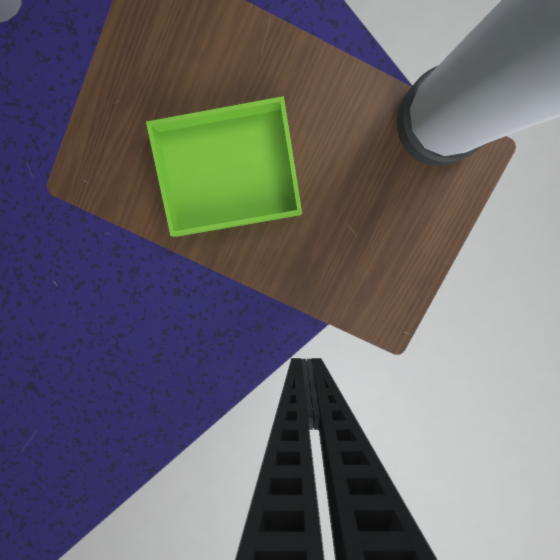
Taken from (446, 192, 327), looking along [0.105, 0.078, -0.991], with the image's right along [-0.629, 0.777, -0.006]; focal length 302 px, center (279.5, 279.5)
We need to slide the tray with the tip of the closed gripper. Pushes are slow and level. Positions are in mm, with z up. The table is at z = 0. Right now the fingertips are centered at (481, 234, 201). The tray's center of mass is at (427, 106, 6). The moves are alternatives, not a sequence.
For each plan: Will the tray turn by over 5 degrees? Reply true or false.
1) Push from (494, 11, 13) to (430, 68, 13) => true
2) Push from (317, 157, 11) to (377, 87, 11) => true
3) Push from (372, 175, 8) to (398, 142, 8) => false
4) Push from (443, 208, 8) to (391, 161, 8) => true
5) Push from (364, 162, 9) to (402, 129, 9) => false
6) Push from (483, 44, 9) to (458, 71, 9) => false
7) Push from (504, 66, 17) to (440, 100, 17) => false
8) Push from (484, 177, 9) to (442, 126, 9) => false
